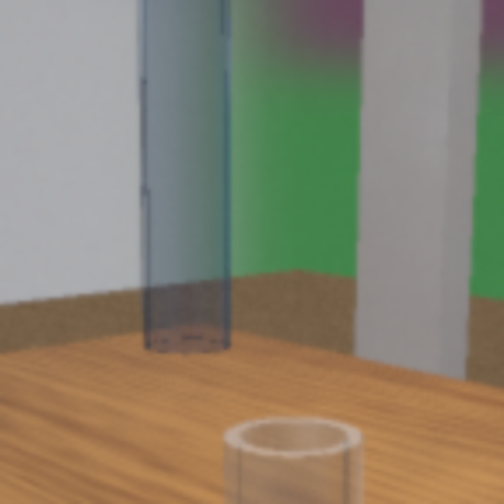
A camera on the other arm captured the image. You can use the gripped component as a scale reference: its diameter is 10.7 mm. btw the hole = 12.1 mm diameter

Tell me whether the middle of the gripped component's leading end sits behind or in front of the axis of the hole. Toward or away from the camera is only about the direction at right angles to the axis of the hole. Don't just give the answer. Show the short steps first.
Tip at [187, 346], hole at [293, 435]
Gap along the axis ≈ 7.5 mm
Pushed straight in, it lands at [188, 405]
Its miss has a component of 31.4 px away from the viewer
Scale that way ≈ 2.27 px/mm
Offset = 31.4 / 2.27 = 13.8 mm
Answer: Behind
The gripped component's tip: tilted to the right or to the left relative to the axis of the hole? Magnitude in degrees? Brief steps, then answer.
Tip at [187, 346]
30 mm back along its center line: [184, 95]
If it were straight, that would be at [183, 95]
The difference has a component of 1.2 px to the right
At about 8.54 px/mm, that's 1.2 / 8.54 = 0.1 mm
Its tail end leans asin(0.1 / 30) = 0° that way
Answer: 0°
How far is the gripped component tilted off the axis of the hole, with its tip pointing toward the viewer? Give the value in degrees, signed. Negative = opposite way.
1
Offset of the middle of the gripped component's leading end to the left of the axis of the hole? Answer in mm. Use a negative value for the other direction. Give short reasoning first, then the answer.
Tip at [187, 346], hole at [293, 435]
Gap along the axis ≈ 7.5 mm
Pushed straight in, it lands at [188, 405]
Its miss has a component of 104.4 px to the left
Scale that way ≈ 8.56 px/mm
Offset = 104.4 / 8.56 = 12.2 mm
Answer: 12.2
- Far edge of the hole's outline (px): [290, 421]
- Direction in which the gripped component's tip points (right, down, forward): [0.00, 0.99, 0.15]
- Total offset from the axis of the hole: 18.5 mm
